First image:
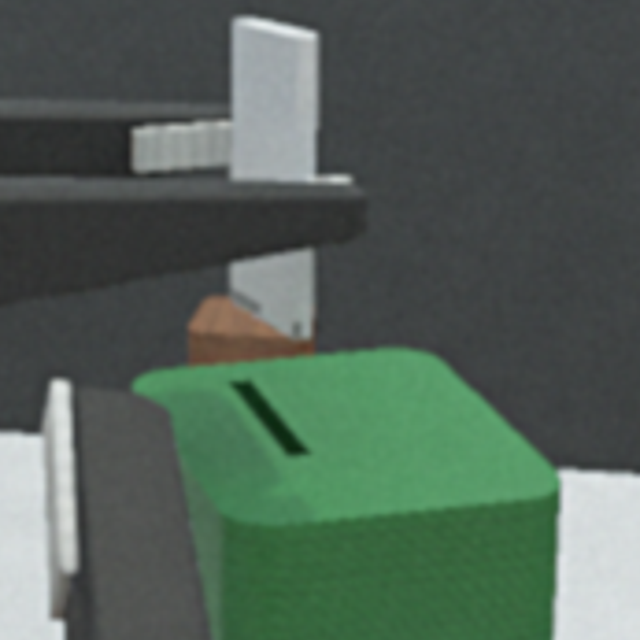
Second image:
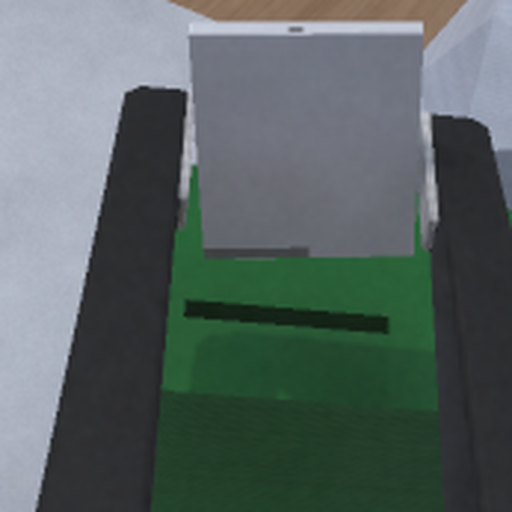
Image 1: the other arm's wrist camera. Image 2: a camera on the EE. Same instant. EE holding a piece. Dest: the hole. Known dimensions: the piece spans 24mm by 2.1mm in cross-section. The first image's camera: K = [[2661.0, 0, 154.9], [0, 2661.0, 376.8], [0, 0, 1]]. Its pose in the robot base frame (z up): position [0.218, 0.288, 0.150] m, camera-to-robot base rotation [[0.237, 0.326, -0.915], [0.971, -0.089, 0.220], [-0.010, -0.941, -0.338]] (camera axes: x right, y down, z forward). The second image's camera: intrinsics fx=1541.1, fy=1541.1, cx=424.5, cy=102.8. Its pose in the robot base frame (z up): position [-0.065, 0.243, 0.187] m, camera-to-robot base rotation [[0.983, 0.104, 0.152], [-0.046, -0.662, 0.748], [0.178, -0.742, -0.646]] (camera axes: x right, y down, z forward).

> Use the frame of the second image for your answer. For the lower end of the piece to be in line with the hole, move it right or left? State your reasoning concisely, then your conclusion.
Bottom at (309, 252), hole at (287, 316)
Gap along the axis ≈ 11.8 mm
Pushed straight in, it lands at (296, 319)
Its miss has a component of 9.1 px right
Scale that way ≈ 8.32 px/mm
Offset = 9.1 / 8.32 = 1.1 mm
Final answer: Left
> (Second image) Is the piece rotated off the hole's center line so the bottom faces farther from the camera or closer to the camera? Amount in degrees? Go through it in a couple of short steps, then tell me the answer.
If it were straight, the piece would be seen about 43° from end-on
It's seen about 46° from end-on
Its top leans 46 - 43 = 3° farther from the camera, so its bottom points closer to the camera
Final answer: Closer, 3°
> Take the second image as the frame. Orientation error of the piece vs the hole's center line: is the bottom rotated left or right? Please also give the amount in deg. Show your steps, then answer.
Bottom at (309, 252)
30 mm back along its center line: (306, 42)
If it were straight, that would be at (347, 54)
The difference has a component of 41.7 px left
At about 9.72 px/mm, that's 41.7 / 9.72 = 4.3 mm
Its top leans asin(4.3 / 30) = 8° that way, so its bottom points right
Final answer: Right, 8°
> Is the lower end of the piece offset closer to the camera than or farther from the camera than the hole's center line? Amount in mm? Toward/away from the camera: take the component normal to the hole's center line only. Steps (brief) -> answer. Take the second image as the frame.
The second image: bottom at (309, 252), hole at (287, 316)
The first image: bottom at (269, 319), hole at (268, 416)
Let g be the gap along the axis, d the offset away from the second image's camera, and s the offset to the right in the second image
s ≈ 1.1 mm
In the second image it looks 7.7 mm out along the axis: 0.66 g + 0.75 d = 7.7
In the first image it looks 10.7 mm out along the axis: 0.94 g + 0.06 d - 0.35 s = 10.7
Solving: g = 11.8 mm, d = -0.1 mm
Final answer: Closer, 0.1 mm
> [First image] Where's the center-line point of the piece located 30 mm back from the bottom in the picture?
(273, 45)
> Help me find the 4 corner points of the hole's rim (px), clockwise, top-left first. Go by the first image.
(227, 381), (250, 379), (312, 454), (287, 457)
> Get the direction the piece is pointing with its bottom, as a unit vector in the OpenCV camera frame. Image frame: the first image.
[-0.01, 0.98, 0.20]
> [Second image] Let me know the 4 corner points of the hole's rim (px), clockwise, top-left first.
(185, 299), (388, 316), (389, 334), (183, 317)
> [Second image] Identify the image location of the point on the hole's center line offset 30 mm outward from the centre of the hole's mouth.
(321, 135)
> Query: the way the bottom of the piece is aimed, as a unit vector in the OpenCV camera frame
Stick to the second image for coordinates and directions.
[-0.04, 0.78, 0.62]
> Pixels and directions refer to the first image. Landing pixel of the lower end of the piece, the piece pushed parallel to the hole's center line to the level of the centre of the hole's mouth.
(268, 420)
